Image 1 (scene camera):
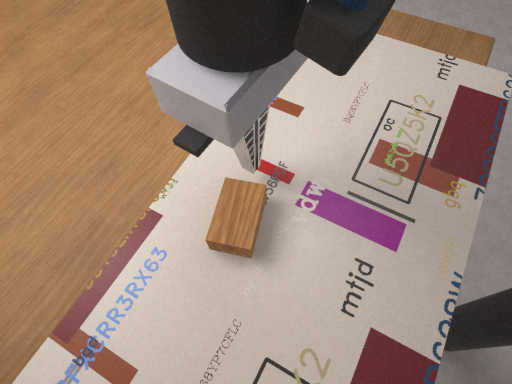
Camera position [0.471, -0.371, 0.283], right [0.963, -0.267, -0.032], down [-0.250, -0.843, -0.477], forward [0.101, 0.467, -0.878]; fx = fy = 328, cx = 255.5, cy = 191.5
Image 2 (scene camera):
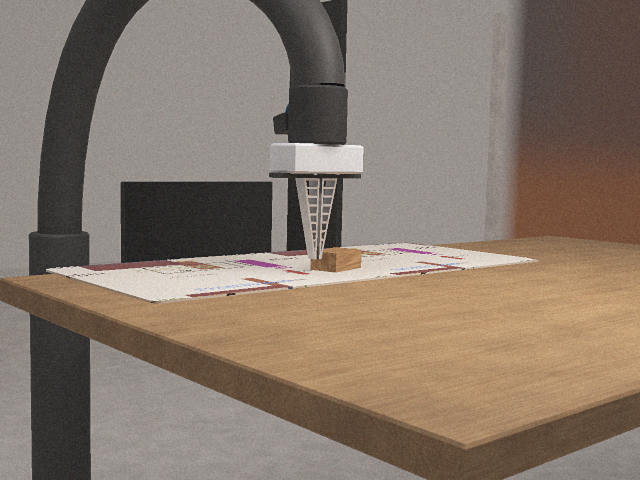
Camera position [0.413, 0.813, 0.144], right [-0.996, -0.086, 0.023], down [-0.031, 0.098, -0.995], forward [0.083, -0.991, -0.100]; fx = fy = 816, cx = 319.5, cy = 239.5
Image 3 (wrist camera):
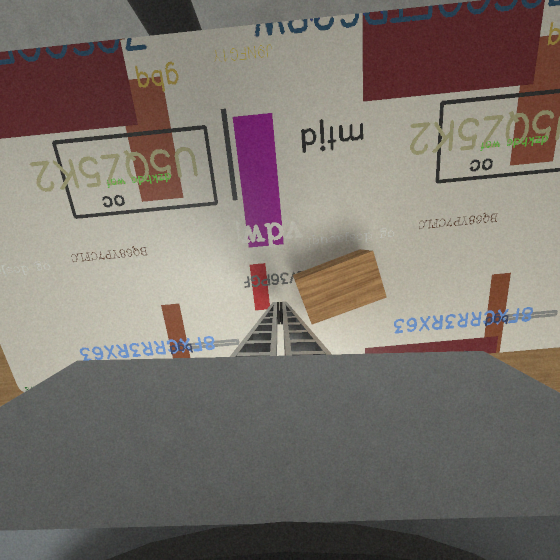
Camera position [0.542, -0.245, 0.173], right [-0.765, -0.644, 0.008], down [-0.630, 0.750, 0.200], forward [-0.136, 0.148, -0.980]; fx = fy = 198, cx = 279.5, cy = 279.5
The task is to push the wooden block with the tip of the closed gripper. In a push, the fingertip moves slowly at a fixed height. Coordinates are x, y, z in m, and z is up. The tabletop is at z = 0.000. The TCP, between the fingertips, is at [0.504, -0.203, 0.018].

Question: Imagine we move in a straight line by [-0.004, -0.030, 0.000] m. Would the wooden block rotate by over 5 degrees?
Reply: Yes.
